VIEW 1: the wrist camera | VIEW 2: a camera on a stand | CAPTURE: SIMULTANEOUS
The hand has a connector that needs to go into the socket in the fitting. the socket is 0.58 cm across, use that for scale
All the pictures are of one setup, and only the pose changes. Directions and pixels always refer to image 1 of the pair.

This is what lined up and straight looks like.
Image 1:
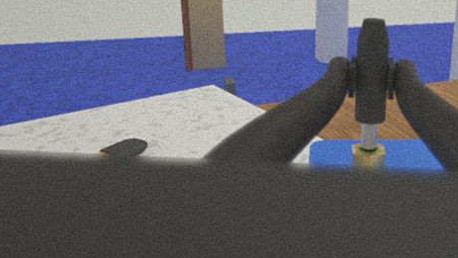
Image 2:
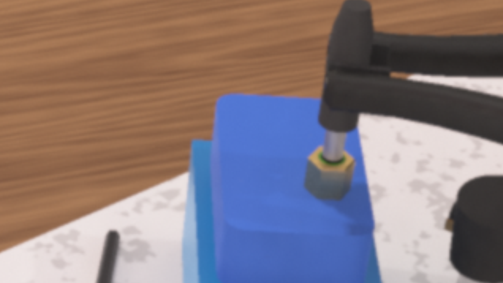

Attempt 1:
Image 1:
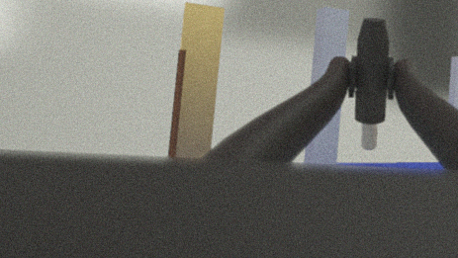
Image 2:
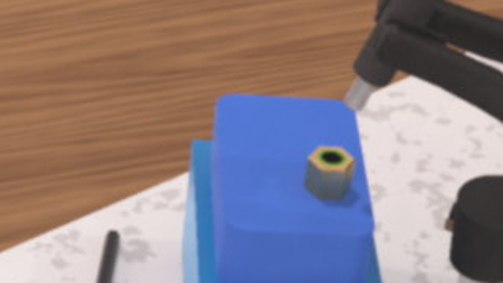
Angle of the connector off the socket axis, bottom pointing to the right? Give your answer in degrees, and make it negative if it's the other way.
2

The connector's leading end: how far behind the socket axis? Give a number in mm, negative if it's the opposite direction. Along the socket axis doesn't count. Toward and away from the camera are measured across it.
-3.0
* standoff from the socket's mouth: 16.0 mm

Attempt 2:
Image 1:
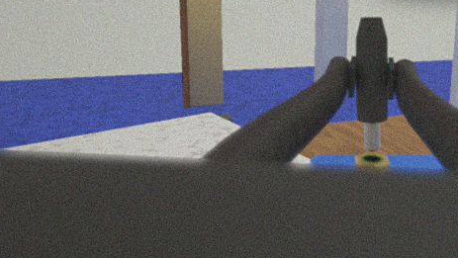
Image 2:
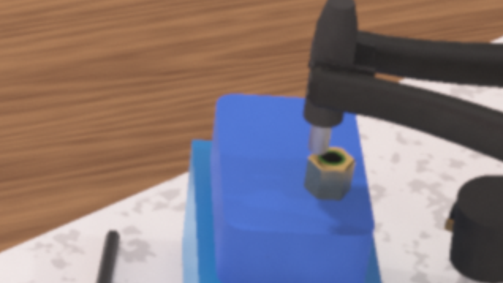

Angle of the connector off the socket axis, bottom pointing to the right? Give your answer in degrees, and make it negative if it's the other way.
3

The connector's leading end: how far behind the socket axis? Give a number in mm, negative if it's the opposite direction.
4.0
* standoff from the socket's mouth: 1.7 mm

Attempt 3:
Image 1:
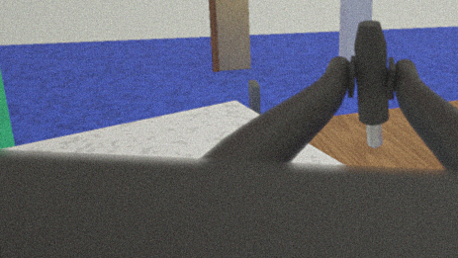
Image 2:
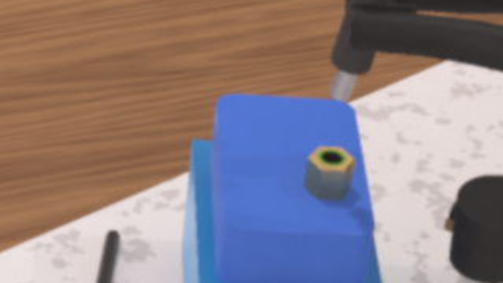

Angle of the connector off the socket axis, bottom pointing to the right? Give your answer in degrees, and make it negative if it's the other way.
5

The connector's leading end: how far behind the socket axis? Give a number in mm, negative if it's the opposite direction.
1.0
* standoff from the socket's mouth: 19.1 mm
